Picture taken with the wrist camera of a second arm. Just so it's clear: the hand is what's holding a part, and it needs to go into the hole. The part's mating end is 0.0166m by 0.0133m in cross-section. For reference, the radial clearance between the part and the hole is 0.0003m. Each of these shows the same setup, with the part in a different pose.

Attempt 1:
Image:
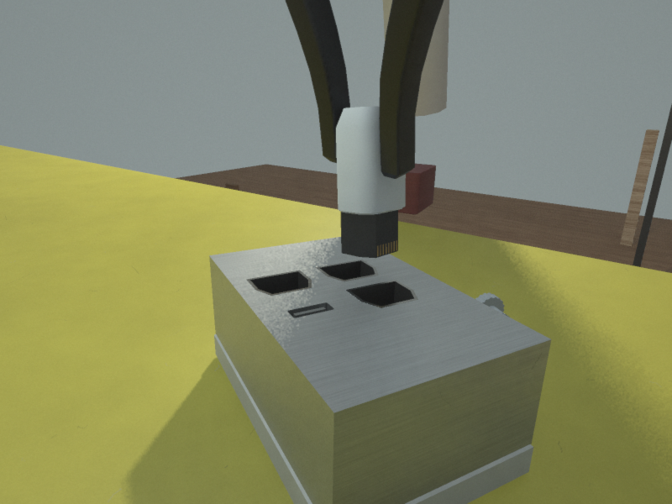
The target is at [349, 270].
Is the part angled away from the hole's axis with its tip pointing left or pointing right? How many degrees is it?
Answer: 2.8 degrees right
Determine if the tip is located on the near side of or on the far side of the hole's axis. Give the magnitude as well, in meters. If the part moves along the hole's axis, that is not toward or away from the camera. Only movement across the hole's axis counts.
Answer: 0.001 m to the far side
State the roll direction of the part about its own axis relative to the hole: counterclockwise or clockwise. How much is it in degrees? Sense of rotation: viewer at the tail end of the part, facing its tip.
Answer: 16.9 degrees counterclockwise
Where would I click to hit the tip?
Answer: [372, 251]

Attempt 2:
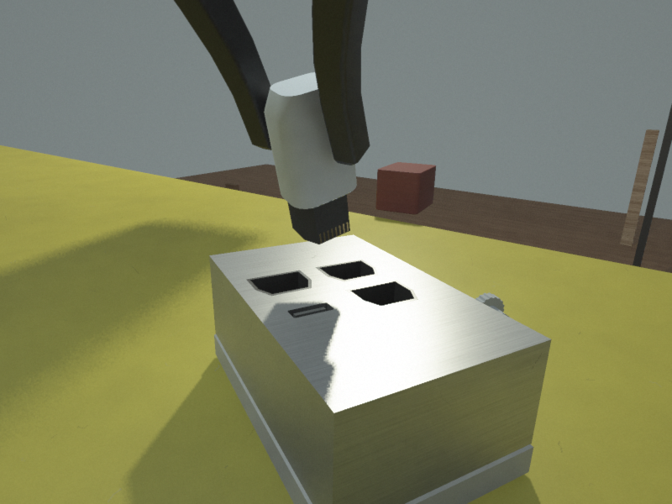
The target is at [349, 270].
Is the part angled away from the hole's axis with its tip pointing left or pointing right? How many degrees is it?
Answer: 6.2 degrees right
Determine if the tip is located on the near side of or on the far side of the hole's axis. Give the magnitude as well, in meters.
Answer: 0.005 m to the near side
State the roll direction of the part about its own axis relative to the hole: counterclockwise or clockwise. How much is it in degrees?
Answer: 2.7 degrees counterclockwise
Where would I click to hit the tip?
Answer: [324, 228]

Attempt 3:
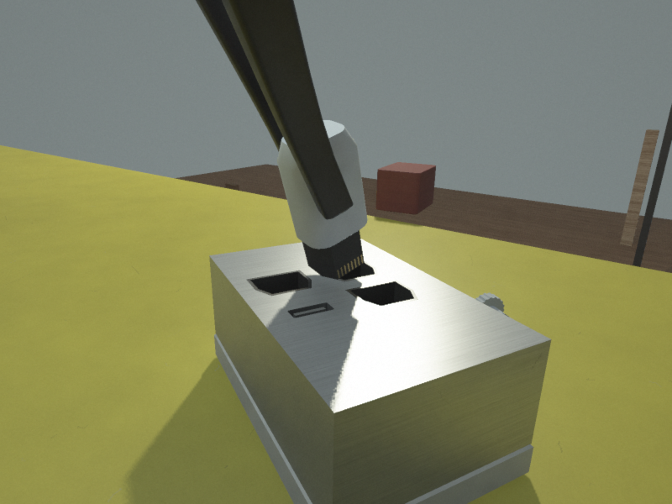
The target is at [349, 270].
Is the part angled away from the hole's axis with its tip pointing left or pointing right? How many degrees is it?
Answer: 9.3 degrees right
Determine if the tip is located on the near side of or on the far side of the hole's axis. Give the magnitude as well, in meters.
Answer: 0.002 m to the near side
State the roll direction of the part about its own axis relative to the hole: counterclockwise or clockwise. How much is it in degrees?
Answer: 8.6 degrees counterclockwise
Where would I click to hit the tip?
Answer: [338, 262]

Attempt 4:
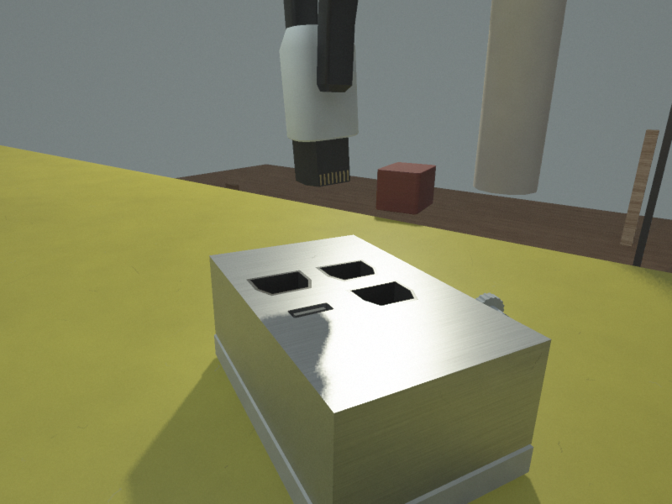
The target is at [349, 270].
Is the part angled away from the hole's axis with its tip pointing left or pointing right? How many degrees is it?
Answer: 4.0 degrees right
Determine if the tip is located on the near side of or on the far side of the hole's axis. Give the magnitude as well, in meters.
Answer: 0.006 m to the far side
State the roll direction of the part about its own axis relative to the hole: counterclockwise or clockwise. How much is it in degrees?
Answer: 0.6 degrees clockwise
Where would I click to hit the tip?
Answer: [325, 180]

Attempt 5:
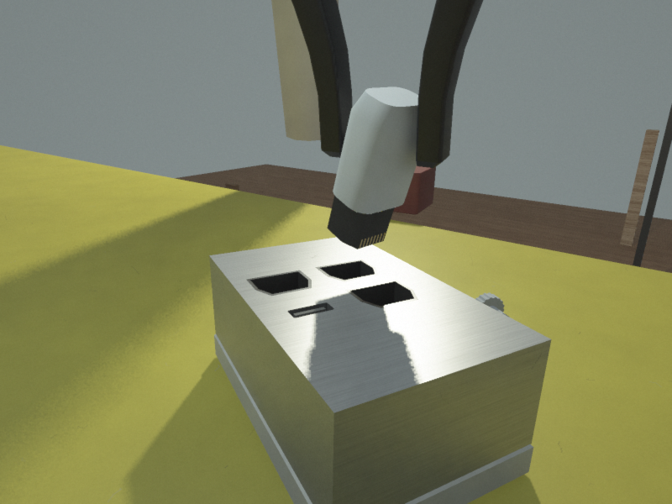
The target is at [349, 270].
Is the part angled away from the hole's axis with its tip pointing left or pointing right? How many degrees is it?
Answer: 11.3 degrees left
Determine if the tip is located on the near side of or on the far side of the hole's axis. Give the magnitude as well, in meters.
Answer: 0.002 m to the near side
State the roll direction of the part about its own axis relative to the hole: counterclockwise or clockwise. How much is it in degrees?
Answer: 11.3 degrees counterclockwise
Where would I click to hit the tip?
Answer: [358, 234]

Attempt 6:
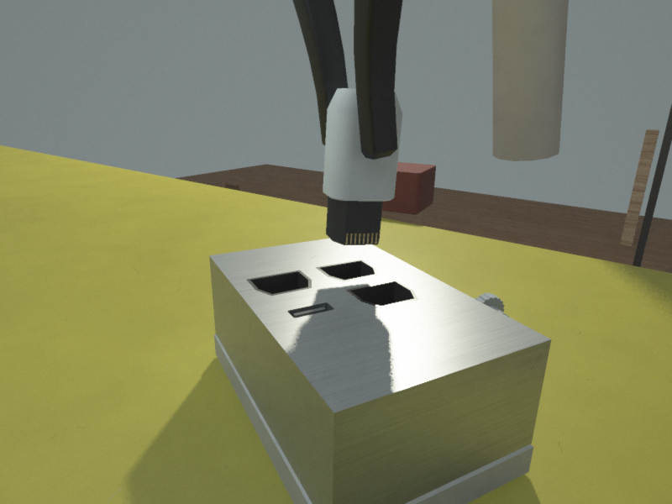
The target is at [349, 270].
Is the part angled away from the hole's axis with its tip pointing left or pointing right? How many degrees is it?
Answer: 2.6 degrees left
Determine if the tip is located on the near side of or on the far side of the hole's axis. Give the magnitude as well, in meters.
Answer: 0.002 m to the near side
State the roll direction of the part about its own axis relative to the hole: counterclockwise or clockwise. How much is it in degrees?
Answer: 12.2 degrees clockwise
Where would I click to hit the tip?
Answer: [354, 239]

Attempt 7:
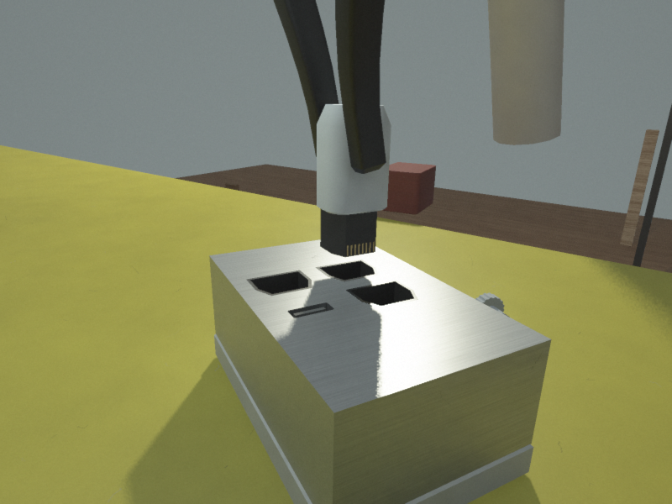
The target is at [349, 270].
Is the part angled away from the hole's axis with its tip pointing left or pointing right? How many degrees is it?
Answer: 0.0 degrees
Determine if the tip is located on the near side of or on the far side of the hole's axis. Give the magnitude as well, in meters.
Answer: 0.000 m
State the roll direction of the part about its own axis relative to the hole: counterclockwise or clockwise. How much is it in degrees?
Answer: 0.0 degrees
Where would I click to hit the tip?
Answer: [350, 249]

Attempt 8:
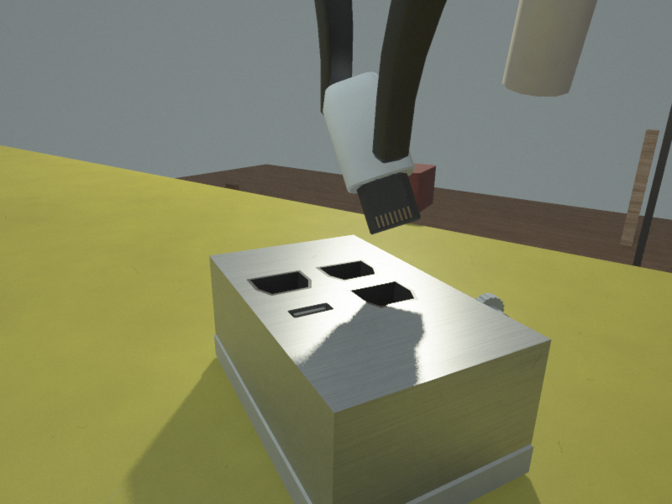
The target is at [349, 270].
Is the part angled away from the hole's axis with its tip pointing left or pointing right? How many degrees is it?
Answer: 19.8 degrees right
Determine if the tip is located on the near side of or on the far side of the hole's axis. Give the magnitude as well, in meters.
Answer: 0.008 m to the near side
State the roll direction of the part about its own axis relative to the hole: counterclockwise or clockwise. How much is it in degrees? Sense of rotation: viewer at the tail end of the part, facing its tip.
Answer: 31.5 degrees clockwise
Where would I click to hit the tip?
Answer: [395, 225]
